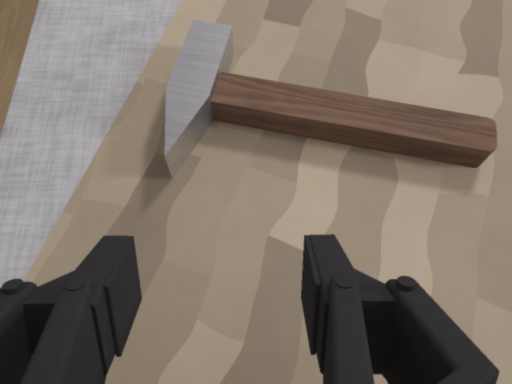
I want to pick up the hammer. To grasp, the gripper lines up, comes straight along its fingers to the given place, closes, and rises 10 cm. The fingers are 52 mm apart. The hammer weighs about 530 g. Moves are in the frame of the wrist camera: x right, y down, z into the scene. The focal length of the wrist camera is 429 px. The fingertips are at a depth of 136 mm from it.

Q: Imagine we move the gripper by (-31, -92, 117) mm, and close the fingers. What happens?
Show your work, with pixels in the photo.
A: Open fingertips: (140, 77) and (229, 76)
Their height above the table: 37 mm
Way in: clear.
Between the pads: nothing. They close 1 mm to the side of it.
Answer: The fingers miss it, and close on air.

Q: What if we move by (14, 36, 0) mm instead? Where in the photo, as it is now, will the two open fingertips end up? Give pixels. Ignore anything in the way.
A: (183, 382) and (347, 380)

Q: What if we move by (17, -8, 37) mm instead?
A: (205, 232) and (334, 231)

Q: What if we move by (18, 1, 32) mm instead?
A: (206, 256) and (339, 255)

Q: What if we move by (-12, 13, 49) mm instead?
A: (142, 277) and (262, 276)

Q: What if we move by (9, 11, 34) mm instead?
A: (184, 280) and (315, 279)

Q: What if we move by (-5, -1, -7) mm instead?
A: (116, 267) and (289, 266)

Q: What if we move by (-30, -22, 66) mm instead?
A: (112, 197) and (223, 196)

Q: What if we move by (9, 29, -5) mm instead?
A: (163, 365) and (332, 364)
